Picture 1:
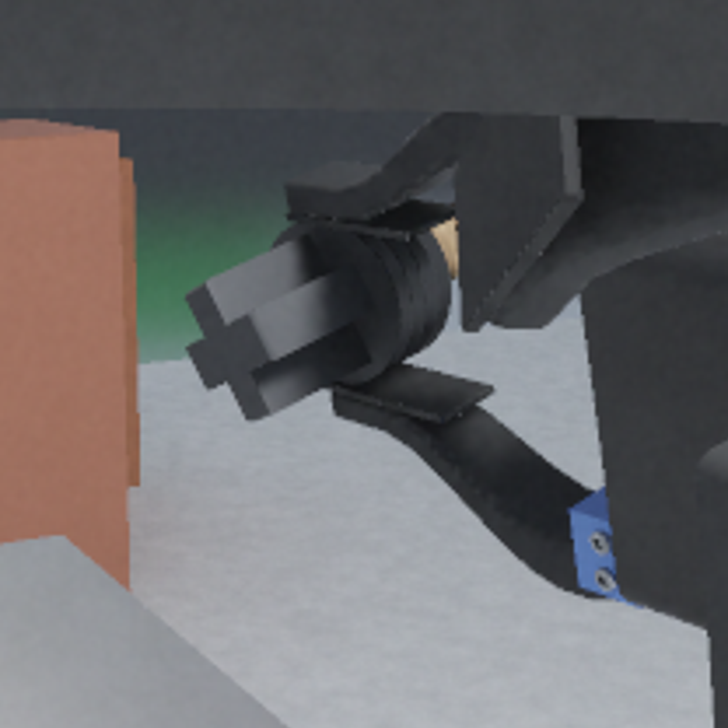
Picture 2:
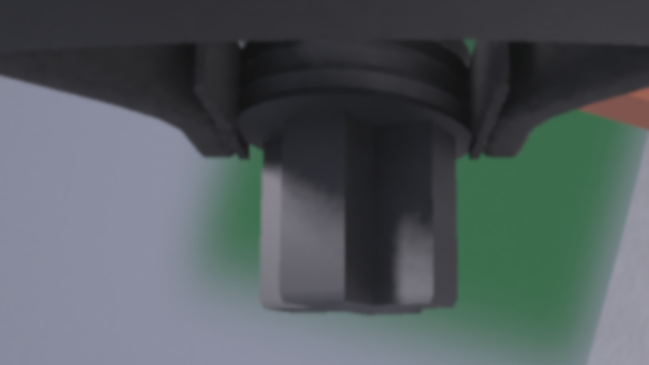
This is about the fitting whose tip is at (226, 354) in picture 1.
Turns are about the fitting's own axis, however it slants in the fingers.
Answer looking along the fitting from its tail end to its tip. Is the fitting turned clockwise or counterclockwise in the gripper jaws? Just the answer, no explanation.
Clockwise
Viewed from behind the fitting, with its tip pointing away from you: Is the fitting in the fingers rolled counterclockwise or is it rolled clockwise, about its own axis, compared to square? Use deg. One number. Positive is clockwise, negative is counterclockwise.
24.5
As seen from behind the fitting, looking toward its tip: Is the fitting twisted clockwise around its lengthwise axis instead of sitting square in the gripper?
Yes
